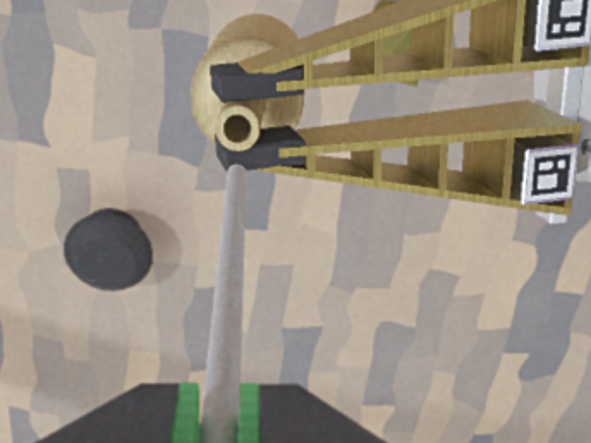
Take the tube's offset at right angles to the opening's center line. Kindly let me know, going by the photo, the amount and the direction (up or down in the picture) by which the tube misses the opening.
Up, 2.3 mm

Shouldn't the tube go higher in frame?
No

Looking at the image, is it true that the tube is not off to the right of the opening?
No

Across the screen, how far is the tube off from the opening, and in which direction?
4.1 mm to the right

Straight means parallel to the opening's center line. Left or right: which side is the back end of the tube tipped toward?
Right

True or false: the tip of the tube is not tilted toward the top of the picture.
True

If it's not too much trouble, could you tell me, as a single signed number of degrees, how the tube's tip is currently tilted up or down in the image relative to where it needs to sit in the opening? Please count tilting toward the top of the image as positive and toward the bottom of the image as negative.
-3°
